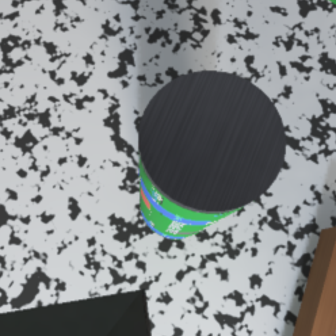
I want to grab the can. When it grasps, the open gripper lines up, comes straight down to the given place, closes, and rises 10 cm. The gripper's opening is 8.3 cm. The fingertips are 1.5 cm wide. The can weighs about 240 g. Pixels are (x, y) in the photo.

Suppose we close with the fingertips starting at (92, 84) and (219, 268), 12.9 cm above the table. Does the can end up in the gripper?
No.
